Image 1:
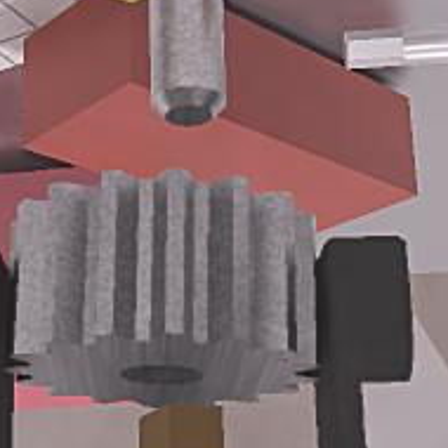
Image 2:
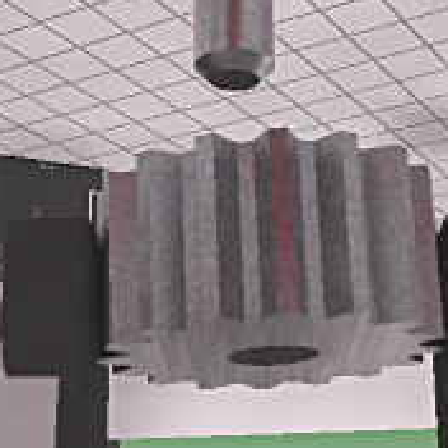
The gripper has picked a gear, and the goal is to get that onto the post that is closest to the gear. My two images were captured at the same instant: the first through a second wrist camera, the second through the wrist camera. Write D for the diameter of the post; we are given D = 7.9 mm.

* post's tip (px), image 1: [188, 116]
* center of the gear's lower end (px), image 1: [164, 230]
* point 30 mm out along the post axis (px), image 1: [196, 397]
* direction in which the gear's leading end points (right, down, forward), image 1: [0.02, -0.95, 0.31]
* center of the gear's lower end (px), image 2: [265, 194]
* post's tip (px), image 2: [234, 80]
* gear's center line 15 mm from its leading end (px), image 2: [273, 353]
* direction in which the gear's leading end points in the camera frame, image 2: [-0.05, -0.96, 0.29]
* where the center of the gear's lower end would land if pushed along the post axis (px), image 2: [263, 73]
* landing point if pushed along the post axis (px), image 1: [162, 122]
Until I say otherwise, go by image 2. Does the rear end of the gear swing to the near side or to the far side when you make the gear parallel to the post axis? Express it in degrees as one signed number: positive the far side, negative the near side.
0
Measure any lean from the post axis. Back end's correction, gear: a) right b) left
b
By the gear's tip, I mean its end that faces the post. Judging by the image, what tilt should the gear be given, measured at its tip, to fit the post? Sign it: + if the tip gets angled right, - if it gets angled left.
2°
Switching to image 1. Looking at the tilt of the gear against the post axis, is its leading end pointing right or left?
right
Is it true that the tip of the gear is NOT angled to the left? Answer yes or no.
yes
